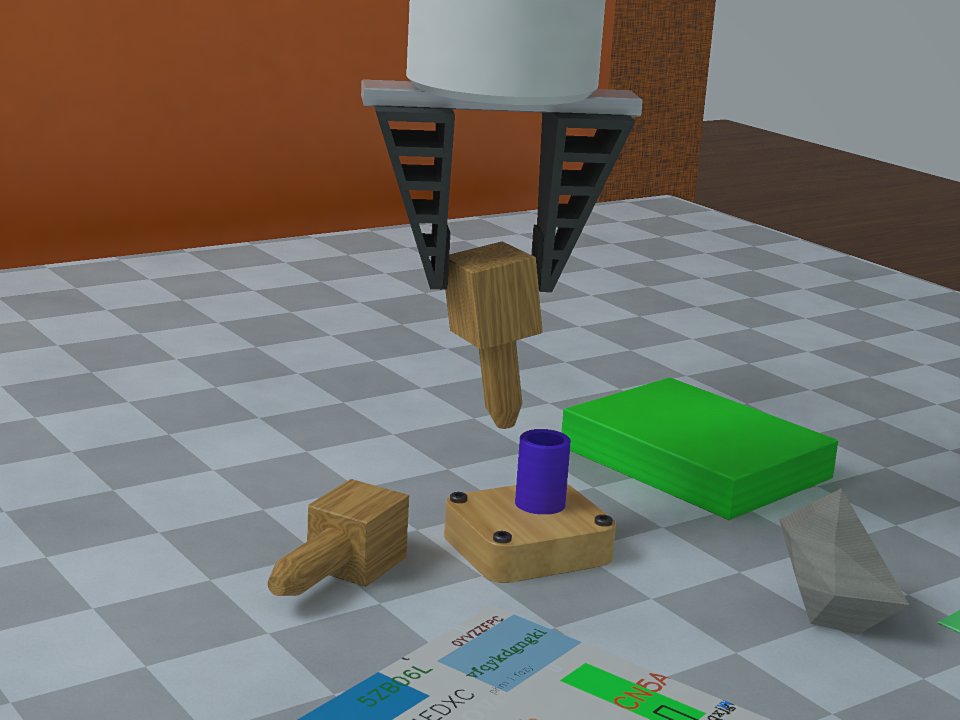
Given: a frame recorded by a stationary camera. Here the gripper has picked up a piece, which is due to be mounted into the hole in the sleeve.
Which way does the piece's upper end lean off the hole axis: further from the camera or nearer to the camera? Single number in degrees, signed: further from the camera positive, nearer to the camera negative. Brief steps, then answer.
Bottom at (505, 424)
50 mm back along its center line: (492, 295)
If it were straight, that would be at (515, 293)
The difference has a component of 1.9 px nearer to the camera
At about 0.82 px/mm, that's 1.9 / 0.82 = 2.3 mm
Its upper end leans asin(2.3 / 50) = 3° that way, so its bottom points further from the camera
Answer: -3
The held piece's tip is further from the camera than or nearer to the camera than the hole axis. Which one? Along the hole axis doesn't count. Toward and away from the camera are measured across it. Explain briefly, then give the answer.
Bottom at (505, 424), hole at (545, 438)
Gap along the axis ≈ 4.6 mm
Pushed straight in, it lands at (505, 436)
Its miss has a component of 1.7 px nearer to the camera
Scale that way ≈ 1.02 px/mm
Offset = 1.7 / 1.02 = 1.7 mm
Answer: Nearer
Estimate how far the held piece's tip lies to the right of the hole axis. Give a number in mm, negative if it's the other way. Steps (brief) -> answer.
Bottom at (505, 424), hole at (545, 438)
Gap along the axis ≈ 4.6 mm
Pushed straight in, it lands at (505, 436)
Its miss has a component of 40.2 px to the left
Scale that way ≈ 2.74 px/mm
Offset = 40.2 / 2.74 = 14.7 mm
Answer: -14.7
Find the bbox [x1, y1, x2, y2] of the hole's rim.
[526, 430, 564, 445]
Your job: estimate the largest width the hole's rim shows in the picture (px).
38 px
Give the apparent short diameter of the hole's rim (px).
14 px
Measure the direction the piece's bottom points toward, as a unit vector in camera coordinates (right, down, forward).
[0.10, 0.93, 0.36]
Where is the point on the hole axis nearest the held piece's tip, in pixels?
(546, 426)
